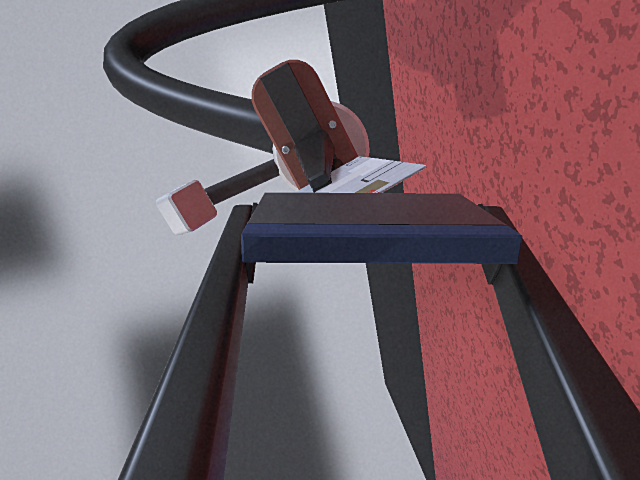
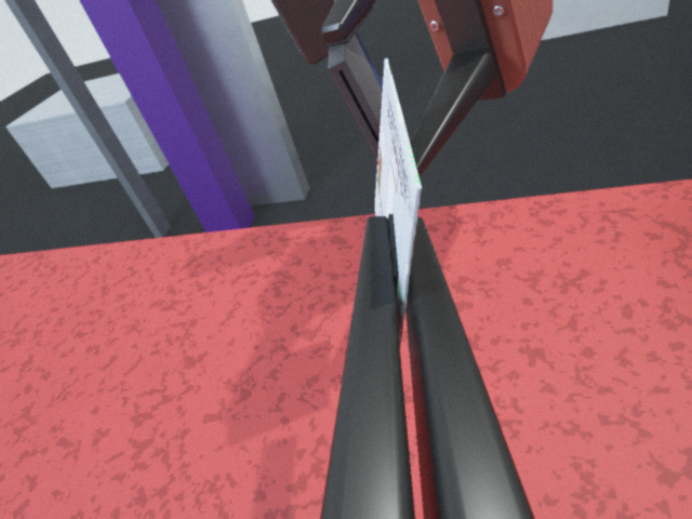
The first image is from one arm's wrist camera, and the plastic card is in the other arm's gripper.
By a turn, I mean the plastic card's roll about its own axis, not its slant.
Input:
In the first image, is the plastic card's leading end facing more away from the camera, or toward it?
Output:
toward

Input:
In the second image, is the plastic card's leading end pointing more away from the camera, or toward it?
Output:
away

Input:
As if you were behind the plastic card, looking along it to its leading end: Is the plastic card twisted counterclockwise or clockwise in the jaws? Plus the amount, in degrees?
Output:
0°

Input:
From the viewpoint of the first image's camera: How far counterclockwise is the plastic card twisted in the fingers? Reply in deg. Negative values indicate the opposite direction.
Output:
0
